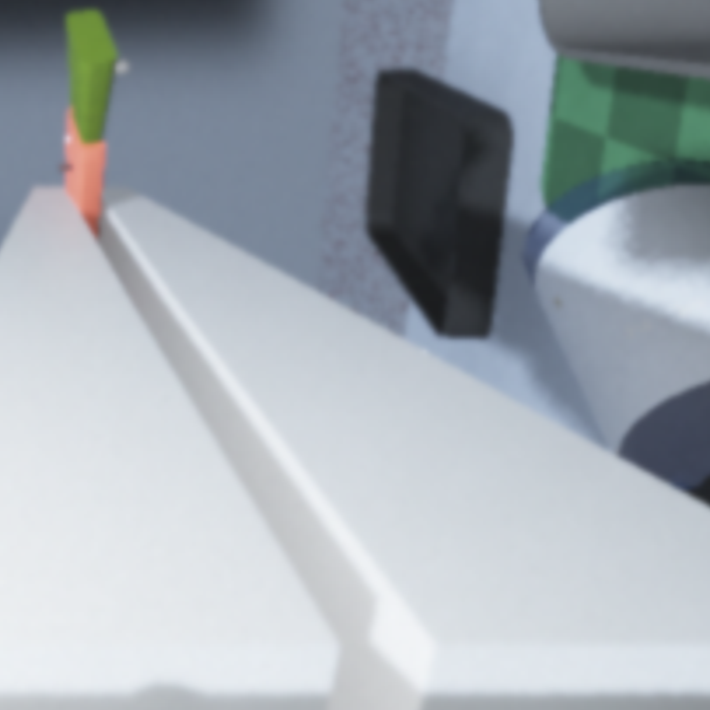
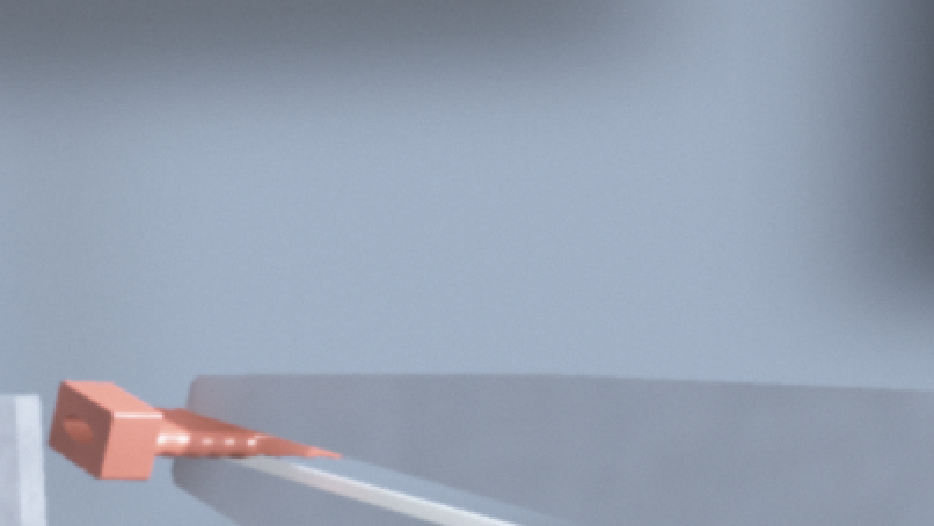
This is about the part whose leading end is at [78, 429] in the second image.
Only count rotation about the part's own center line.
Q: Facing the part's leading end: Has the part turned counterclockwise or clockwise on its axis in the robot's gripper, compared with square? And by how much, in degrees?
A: Clockwise, 6.0 degrees
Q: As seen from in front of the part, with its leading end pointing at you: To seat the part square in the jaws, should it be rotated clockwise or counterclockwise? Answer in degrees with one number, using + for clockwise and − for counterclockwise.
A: -6.0
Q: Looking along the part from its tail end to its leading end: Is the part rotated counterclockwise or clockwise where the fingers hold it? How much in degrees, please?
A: Counterclockwise, 6.0 degrees
